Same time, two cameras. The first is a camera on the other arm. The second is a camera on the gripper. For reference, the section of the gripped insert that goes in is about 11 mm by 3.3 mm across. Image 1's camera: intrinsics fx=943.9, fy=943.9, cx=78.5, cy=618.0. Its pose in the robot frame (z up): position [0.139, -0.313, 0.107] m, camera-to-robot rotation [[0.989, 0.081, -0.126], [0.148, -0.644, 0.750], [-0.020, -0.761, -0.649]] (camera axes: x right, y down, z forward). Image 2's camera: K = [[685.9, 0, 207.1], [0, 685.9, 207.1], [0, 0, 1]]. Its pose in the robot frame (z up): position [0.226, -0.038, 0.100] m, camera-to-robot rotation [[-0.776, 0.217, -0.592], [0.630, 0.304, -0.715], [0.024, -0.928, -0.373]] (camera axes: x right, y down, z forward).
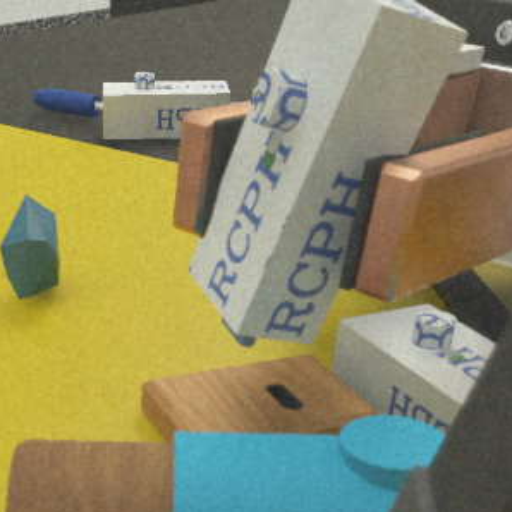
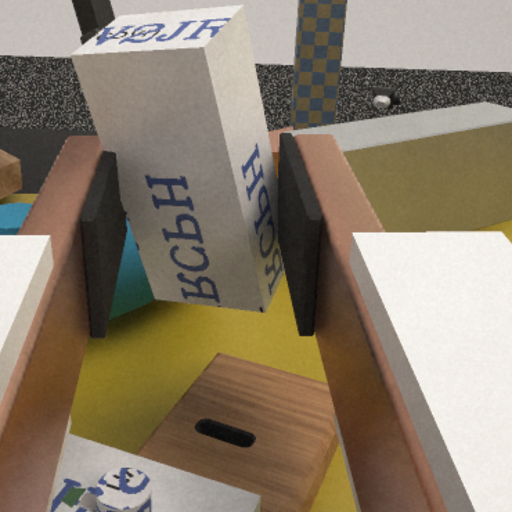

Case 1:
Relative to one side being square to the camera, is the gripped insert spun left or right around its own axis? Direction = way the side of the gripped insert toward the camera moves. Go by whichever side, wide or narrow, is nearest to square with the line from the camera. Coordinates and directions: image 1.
Right

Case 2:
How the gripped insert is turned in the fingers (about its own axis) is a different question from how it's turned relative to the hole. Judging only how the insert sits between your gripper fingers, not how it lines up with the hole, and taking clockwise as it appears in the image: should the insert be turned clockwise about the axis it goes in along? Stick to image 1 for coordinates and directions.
No

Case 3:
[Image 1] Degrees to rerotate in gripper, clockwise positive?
-23.7°

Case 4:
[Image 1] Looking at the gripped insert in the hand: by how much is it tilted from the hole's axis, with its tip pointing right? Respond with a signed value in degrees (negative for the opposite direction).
-18.0

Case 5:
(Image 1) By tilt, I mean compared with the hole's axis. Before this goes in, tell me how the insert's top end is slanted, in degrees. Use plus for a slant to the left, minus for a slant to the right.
-18.0°

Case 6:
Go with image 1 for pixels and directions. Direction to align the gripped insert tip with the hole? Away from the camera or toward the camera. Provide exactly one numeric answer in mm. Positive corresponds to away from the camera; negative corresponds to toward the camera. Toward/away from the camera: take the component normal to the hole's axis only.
14.0

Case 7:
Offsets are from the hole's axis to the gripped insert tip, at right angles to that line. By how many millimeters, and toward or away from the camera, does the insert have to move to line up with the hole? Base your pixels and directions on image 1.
14.0 mm away from the camera.
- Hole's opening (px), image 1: (284, 396)
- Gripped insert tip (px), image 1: (236, 333)
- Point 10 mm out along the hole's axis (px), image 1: (289, 353)
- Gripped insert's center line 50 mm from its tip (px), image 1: (358, 57)
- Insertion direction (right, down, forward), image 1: [0.02, 0.76, 0.65]
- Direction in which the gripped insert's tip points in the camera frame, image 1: [-0.29, 0.70, 0.66]
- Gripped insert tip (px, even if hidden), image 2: (229, 298)
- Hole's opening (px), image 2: (224, 432)
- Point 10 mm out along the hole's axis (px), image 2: (226, 390)
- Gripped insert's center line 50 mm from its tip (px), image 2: (171, 80)
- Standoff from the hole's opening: 19.9 mm
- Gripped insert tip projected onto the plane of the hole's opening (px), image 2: (226, 377)
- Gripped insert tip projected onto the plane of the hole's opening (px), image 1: (228, 423)

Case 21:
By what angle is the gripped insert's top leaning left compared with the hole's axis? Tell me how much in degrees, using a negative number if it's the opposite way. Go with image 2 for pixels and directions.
13.3

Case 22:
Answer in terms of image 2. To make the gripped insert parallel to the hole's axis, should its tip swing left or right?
Left
